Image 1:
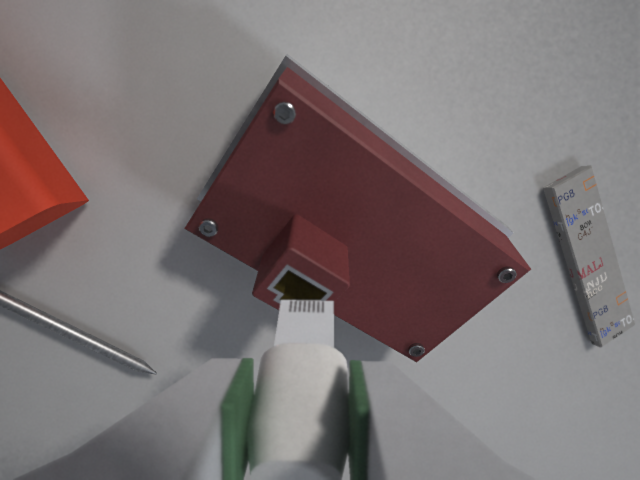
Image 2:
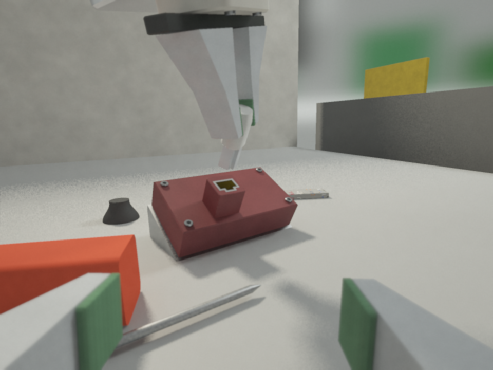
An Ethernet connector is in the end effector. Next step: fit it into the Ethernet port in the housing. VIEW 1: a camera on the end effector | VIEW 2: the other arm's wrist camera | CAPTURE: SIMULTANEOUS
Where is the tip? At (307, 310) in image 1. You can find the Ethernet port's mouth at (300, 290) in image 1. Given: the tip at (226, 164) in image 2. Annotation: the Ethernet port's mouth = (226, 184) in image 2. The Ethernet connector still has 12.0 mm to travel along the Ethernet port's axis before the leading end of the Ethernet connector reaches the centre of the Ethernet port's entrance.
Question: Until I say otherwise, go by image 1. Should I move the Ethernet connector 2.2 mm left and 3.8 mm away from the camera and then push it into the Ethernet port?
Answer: Not yet. Twist the Ethernet connector 35° clockwise, as seen from its tail end. Then make that move, and slide it straight in.
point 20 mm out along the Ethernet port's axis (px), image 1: (293, 348)
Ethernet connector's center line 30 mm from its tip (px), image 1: (298, 437)
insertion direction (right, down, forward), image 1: [0.02, -0.51, 0.86]
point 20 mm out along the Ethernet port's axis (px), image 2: (233, 157)
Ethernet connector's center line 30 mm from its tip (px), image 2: (239, 119)
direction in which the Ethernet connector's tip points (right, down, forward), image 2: [-0.28, 0.78, 0.56]
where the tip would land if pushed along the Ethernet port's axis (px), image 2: (222, 180)
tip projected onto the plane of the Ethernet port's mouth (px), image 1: (310, 279)
